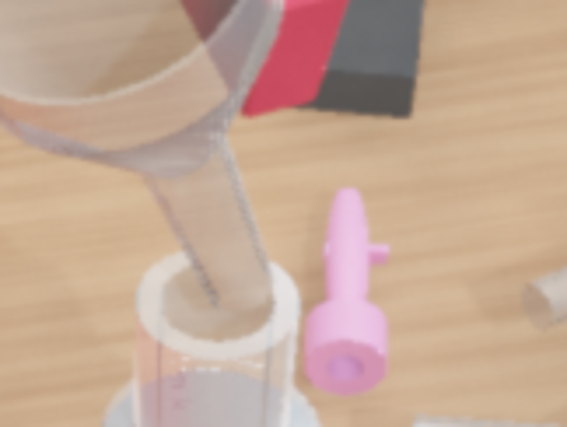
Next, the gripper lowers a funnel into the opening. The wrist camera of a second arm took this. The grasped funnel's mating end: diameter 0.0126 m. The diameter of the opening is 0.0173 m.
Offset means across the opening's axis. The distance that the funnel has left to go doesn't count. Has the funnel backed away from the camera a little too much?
Yes
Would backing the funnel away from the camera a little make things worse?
Yes
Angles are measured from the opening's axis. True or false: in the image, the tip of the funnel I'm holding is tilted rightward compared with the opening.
True
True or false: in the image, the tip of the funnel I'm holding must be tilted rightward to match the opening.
False
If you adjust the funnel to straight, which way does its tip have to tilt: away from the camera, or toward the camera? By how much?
Toward the camera, 15.0 degrees
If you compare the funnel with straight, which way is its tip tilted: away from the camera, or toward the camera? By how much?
Away from the camera, 15.0 degrees
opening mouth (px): (217, 301)
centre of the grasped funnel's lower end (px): (240, 283)
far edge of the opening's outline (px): (219, 262)
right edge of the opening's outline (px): (275, 304)
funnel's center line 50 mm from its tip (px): (147, 75)
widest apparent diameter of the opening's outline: 116 px
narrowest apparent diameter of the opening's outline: 80 px
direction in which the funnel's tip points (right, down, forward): [0.34, 0.47, 0.81]
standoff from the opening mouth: 2.0 mm
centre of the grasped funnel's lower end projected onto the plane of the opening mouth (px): (240, 293)
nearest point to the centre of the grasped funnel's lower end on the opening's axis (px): (217, 291)
